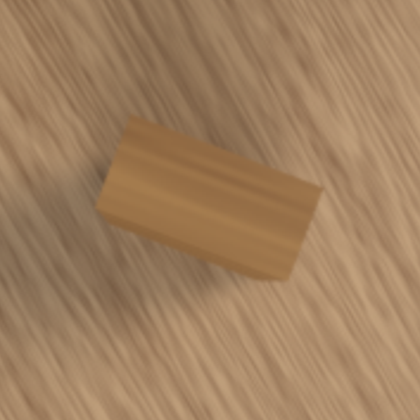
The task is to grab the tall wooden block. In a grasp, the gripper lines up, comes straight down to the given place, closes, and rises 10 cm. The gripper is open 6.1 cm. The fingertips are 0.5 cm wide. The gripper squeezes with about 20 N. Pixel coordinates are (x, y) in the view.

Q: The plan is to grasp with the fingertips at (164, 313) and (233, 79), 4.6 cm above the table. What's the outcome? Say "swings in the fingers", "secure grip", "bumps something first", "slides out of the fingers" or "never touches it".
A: secure grip
